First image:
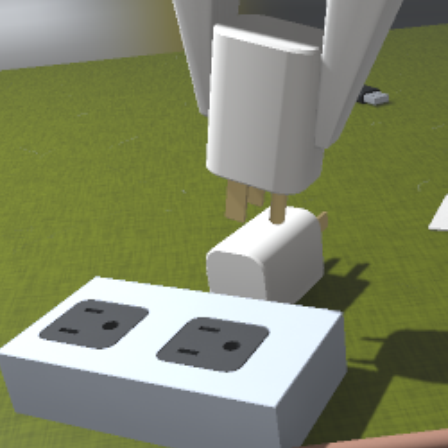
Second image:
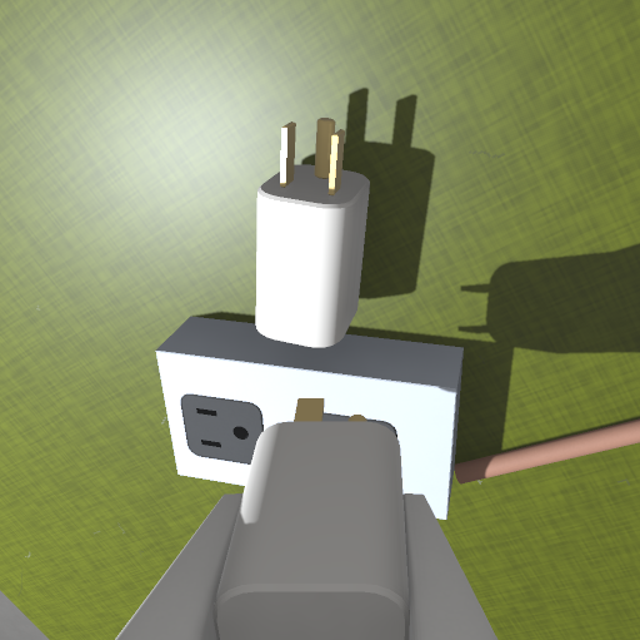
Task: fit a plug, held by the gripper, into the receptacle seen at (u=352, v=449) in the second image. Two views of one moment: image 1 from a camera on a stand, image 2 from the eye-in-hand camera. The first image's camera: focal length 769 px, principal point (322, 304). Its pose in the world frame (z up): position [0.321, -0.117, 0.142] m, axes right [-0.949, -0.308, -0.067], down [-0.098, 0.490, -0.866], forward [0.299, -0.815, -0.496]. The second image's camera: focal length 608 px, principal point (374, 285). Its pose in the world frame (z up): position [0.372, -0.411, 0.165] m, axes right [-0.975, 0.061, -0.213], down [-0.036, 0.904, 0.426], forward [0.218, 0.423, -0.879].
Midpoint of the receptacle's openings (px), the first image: (214, 342)
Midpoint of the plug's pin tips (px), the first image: (259, 216)
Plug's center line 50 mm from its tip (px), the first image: (275, 54)
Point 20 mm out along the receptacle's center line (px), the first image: (204, 283)
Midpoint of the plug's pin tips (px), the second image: (333, 420)
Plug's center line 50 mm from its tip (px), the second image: (315, 606)
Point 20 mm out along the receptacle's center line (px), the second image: (334, 497)
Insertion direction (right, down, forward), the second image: [0.21, -0.43, 0.88]
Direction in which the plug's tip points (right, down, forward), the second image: [0.00, -0.43, 0.90]
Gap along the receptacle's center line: 26.8 mm
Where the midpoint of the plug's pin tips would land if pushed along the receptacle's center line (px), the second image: (359, 362)
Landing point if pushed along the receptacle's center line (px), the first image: (268, 292)

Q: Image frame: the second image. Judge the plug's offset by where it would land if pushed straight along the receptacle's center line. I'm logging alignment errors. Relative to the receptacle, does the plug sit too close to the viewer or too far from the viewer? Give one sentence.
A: It sits too close to the viewer.

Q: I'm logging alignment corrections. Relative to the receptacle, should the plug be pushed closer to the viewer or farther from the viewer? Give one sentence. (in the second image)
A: It should be pushed farther from the viewer.

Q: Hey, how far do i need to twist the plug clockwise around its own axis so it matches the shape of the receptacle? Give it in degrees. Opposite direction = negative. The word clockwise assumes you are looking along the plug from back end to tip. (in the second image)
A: 0

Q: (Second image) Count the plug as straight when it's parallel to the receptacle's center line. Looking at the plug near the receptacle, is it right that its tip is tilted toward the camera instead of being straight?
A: No

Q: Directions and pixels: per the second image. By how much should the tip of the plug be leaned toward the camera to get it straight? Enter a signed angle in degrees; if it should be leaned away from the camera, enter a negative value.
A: 4°

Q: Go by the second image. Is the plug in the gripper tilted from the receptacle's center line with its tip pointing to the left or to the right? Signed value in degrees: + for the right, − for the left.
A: -12

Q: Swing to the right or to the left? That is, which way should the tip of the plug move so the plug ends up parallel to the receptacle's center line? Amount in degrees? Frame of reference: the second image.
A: Right, 12°

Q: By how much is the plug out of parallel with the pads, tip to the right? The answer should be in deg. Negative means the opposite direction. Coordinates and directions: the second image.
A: 0

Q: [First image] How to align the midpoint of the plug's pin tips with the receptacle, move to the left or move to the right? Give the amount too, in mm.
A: Left, 18.7 mm

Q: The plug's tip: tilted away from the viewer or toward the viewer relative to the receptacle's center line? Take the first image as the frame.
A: Away

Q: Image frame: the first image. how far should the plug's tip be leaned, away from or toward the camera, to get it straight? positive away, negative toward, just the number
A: -6°
